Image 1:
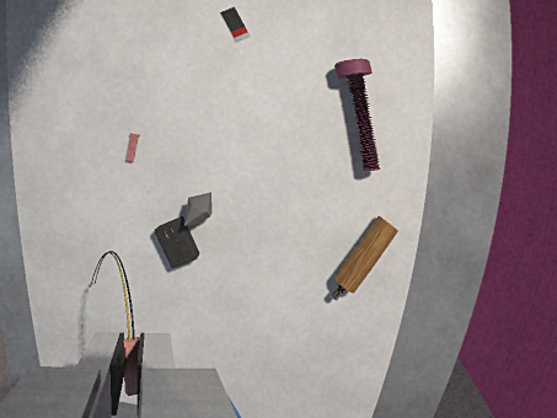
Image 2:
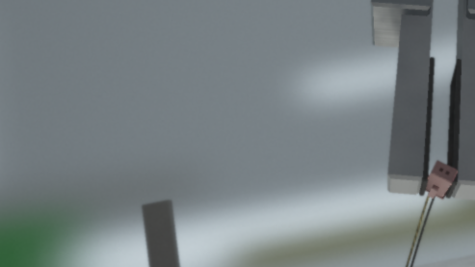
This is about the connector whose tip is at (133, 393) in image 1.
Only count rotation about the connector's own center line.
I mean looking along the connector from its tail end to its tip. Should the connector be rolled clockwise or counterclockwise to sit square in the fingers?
clockwise

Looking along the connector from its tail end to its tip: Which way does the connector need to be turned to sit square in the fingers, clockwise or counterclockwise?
clockwise

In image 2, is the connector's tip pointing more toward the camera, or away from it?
toward

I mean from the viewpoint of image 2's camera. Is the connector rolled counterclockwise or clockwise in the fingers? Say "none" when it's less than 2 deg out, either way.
clockwise
